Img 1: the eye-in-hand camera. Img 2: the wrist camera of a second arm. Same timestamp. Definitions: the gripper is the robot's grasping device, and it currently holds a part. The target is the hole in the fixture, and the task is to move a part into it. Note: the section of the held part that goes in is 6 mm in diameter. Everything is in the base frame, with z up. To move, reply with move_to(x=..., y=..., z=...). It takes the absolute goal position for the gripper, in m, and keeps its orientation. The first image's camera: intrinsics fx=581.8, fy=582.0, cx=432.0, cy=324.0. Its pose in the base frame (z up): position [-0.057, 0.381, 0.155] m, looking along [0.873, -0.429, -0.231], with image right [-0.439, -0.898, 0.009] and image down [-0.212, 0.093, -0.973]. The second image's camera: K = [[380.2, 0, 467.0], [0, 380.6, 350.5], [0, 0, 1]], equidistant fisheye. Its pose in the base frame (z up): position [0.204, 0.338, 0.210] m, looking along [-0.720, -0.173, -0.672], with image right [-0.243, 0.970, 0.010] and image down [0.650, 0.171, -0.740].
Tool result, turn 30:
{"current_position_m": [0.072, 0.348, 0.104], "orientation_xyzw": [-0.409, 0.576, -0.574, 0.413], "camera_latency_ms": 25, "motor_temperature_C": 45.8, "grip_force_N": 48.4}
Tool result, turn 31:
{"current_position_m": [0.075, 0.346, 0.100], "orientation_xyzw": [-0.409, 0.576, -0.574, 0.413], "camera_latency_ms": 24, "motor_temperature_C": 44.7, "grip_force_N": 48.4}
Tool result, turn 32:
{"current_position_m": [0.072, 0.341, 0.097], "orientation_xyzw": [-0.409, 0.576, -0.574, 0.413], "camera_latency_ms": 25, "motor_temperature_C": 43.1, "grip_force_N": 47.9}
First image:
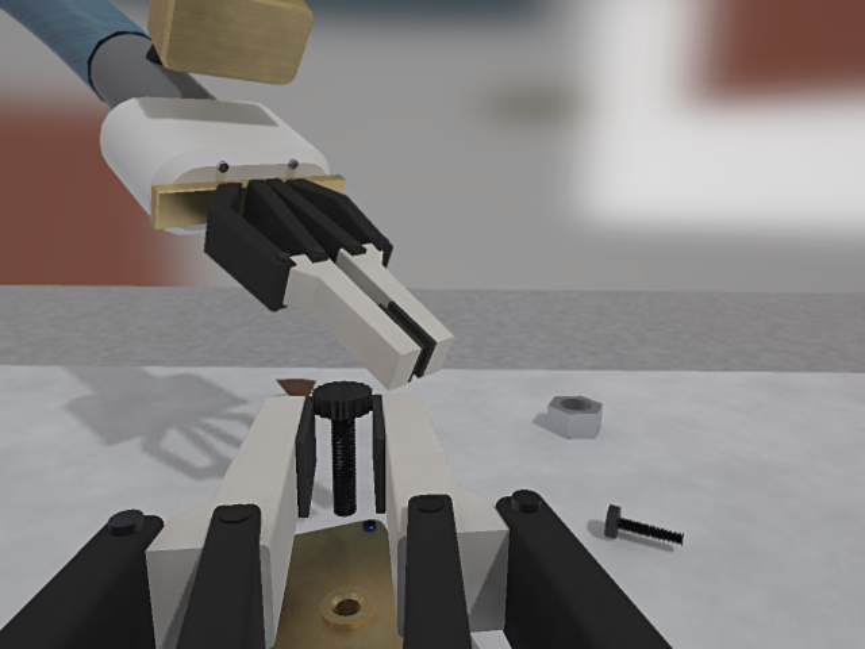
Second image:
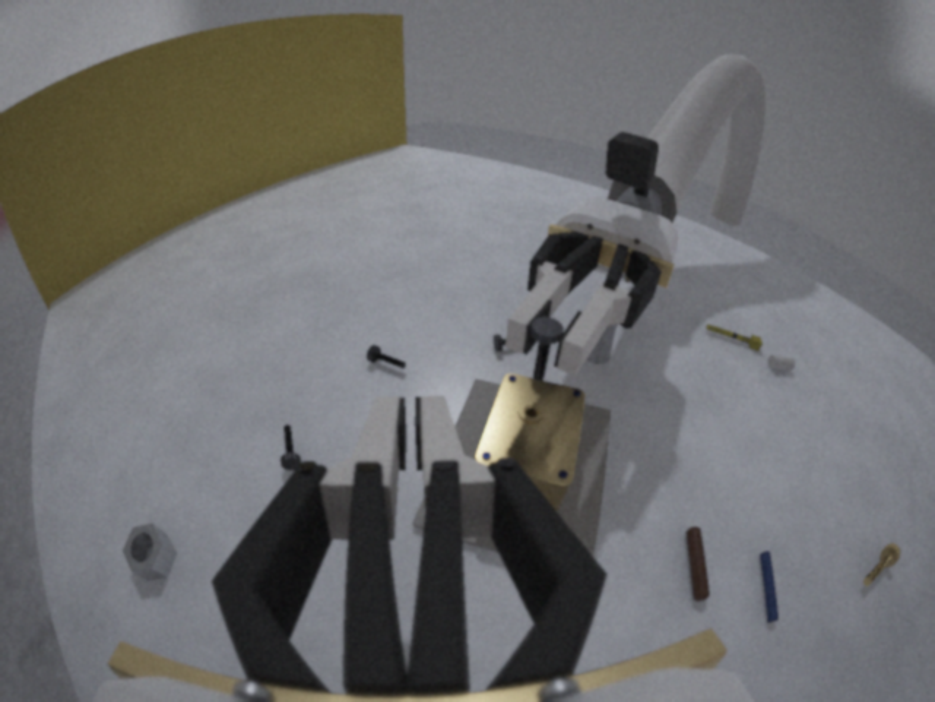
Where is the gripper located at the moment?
[0.072, 0.341, 0.097]
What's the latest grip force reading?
47.9 N
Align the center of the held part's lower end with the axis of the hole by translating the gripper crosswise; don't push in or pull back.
move_to(x=0.072, y=0.341, z=0.097)
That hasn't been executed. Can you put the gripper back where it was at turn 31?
move_to(x=0.075, y=0.346, z=0.100)
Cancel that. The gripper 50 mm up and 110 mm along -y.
move_to(x=0.072, y=0.231, z=0.147)
